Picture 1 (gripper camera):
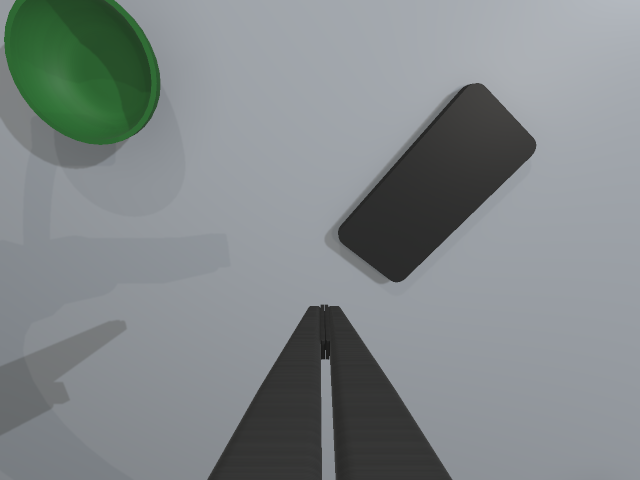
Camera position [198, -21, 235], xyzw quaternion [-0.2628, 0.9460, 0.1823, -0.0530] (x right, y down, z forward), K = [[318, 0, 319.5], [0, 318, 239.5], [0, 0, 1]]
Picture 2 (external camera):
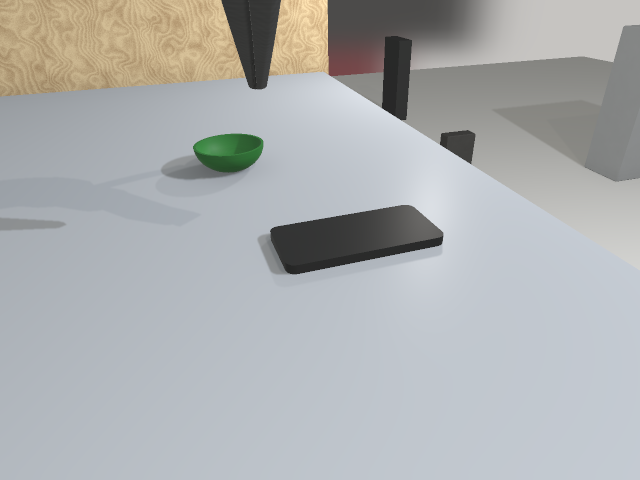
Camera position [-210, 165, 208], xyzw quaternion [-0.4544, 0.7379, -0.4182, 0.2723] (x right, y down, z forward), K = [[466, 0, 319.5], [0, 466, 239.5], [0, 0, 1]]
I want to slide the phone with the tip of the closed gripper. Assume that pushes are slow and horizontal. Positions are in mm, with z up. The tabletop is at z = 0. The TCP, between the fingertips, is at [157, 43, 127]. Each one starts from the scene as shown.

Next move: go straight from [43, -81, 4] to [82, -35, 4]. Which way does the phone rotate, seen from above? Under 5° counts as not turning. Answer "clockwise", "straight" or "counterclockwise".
counterclockwise

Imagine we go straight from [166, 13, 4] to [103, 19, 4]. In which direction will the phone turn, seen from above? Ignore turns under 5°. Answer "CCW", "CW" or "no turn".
CCW

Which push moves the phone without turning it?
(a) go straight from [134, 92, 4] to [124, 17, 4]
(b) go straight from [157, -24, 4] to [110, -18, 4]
(b)

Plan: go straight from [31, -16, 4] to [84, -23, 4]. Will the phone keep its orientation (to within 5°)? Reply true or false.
false

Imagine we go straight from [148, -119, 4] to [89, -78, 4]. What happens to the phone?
It slides, and turns clockwise by about 15° (seen from above).

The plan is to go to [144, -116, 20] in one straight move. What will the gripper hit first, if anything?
Nothing

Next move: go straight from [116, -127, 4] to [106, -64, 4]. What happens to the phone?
It slides along with almost no turn.

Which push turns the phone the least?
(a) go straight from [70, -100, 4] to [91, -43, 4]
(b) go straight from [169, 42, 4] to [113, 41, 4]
(a)

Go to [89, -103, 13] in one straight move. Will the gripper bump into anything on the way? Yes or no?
No

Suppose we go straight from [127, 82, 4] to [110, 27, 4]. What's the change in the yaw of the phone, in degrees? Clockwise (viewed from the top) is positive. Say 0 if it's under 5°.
0

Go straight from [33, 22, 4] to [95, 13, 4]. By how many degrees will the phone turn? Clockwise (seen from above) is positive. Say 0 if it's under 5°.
20

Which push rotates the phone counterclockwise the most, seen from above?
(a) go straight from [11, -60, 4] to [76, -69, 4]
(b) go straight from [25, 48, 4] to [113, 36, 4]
(a)

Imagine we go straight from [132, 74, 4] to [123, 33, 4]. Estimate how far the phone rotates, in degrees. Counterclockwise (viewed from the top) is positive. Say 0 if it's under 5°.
0
